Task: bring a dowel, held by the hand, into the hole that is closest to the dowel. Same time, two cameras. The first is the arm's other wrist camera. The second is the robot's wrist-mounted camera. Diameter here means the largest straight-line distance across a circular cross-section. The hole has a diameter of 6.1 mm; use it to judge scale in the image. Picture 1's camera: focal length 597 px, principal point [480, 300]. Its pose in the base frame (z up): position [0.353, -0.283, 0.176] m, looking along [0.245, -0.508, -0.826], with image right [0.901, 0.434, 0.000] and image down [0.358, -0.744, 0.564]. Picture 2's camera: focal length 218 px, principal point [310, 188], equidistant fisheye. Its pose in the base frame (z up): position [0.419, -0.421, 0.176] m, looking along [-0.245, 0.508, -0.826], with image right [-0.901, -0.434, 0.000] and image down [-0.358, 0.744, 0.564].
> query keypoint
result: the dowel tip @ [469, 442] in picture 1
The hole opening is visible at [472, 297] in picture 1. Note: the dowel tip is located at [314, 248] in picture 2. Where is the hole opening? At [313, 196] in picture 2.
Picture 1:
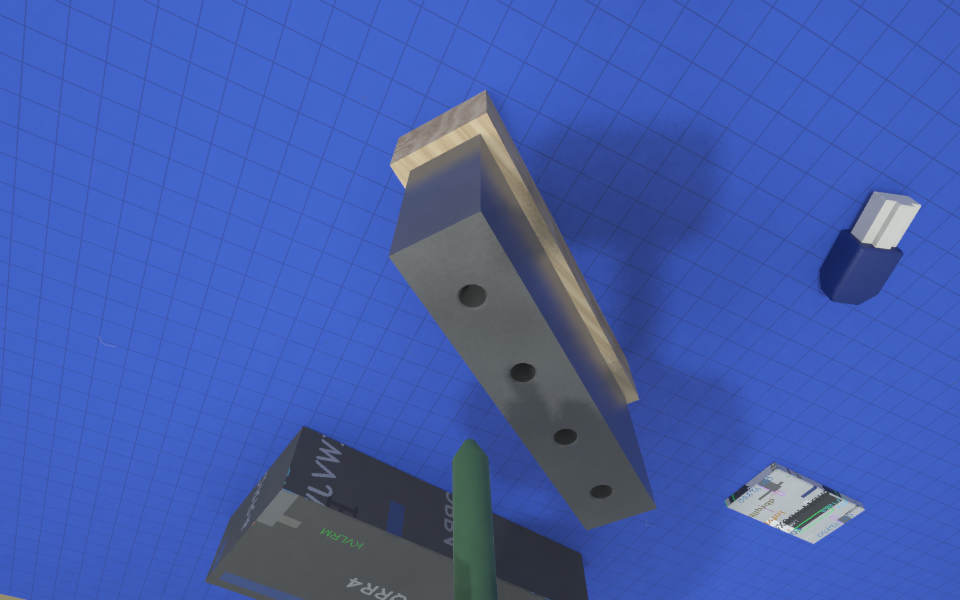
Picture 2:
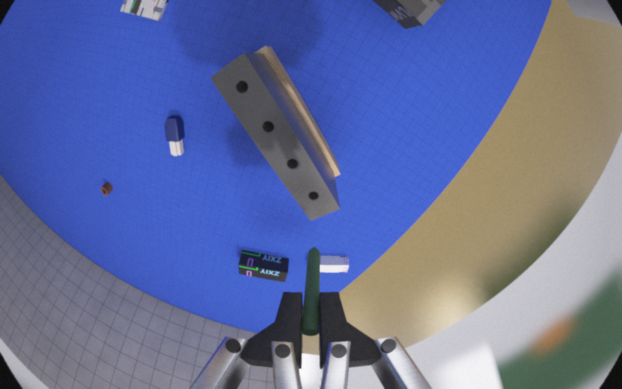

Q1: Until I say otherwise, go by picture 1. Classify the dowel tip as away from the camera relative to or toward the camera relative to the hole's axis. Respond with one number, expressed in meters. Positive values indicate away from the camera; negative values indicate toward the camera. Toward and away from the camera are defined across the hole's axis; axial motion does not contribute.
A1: 0.0001

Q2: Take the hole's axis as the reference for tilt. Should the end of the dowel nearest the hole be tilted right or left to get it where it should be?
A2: right

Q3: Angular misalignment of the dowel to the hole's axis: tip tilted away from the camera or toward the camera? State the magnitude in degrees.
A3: toward, 8 degrees

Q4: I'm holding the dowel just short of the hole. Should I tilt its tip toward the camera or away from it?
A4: Away from the camera.
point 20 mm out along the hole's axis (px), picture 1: [471, 356]
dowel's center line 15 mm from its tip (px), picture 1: [473, 531]
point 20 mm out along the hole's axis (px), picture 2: [313, 217]
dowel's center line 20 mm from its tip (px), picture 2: [312, 281]
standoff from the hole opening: 0.0416 m
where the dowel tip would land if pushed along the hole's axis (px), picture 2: [313, 195]
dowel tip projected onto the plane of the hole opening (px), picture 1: [472, 297]
